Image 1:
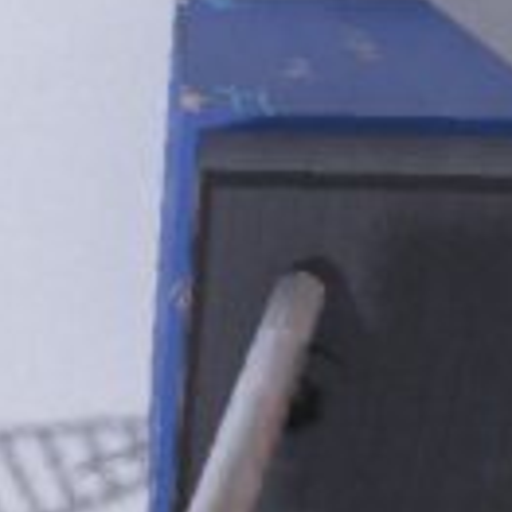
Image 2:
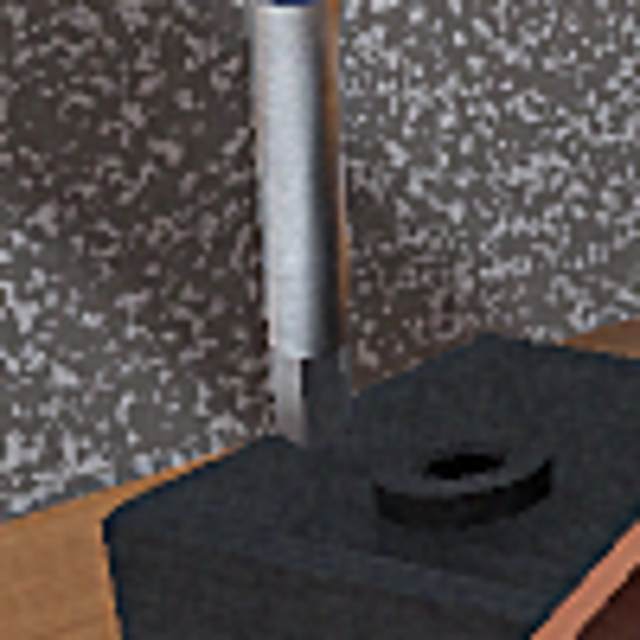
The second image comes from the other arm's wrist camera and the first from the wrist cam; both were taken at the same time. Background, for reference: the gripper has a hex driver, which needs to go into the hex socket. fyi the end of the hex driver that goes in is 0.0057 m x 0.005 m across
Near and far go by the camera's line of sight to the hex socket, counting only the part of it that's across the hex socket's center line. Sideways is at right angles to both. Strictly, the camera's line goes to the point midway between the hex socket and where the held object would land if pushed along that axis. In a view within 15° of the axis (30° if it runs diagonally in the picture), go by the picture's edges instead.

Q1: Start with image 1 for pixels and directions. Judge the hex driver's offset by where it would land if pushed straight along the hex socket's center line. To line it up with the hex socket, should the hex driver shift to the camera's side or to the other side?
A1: the other side

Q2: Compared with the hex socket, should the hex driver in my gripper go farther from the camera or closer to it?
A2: It should go farther from the camera.

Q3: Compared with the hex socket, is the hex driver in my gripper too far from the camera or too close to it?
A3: It's too close to the camera.

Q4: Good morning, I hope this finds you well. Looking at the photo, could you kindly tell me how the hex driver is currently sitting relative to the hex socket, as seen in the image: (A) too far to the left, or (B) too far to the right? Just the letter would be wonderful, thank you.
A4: B

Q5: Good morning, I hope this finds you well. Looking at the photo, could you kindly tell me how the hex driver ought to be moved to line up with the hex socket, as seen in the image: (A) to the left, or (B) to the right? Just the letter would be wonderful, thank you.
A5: A

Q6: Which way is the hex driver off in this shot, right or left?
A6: It's off to the right.

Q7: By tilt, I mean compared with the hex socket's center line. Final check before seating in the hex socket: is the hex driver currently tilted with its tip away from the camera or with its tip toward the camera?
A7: It is tilted with its tip 15° toward the camera.

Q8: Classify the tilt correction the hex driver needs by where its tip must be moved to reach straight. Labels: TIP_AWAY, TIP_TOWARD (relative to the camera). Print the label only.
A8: TIP_AWAY

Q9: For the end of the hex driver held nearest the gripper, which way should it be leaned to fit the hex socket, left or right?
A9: right

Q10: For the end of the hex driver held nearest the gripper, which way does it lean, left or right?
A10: left

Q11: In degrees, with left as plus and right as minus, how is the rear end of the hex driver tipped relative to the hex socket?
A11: +21°
